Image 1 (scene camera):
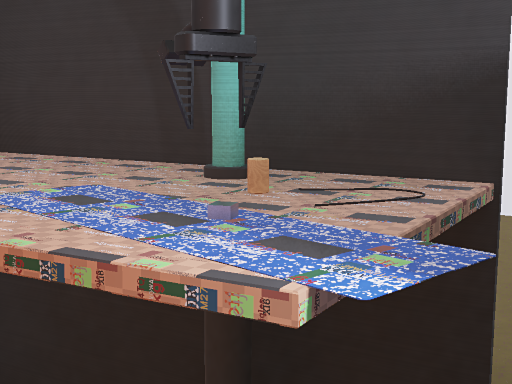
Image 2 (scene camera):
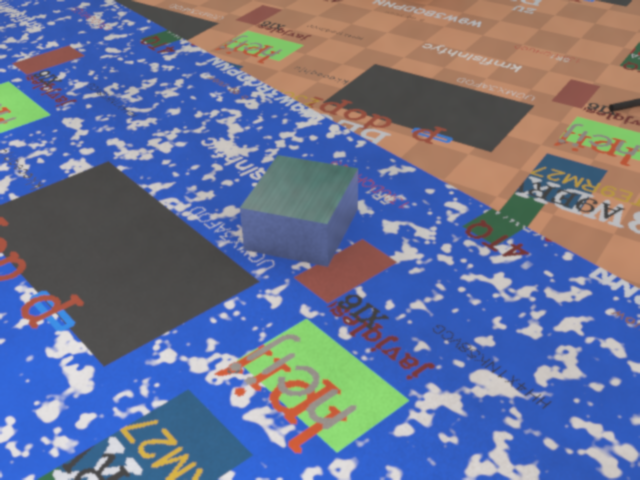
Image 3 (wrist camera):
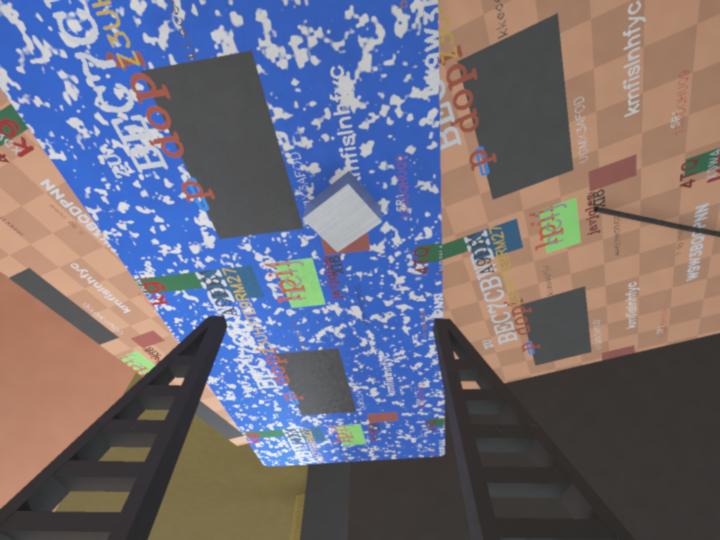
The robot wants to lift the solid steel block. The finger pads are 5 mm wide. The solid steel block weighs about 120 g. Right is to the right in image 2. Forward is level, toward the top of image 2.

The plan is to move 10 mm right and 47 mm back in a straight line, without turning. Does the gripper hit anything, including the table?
No
